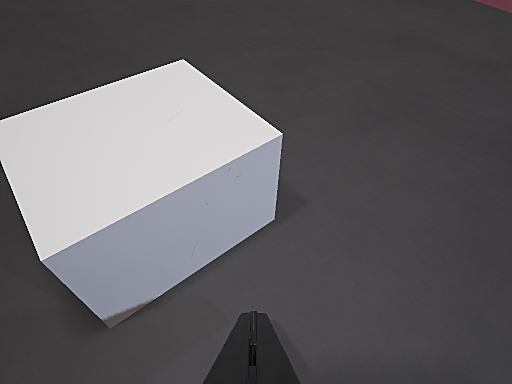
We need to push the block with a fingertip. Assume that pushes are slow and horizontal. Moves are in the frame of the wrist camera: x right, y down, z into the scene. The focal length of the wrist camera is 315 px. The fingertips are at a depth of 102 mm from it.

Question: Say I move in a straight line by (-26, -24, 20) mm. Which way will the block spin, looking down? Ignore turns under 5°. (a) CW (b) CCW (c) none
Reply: c

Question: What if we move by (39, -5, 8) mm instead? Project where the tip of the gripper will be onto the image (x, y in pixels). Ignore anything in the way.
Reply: (365, 296)
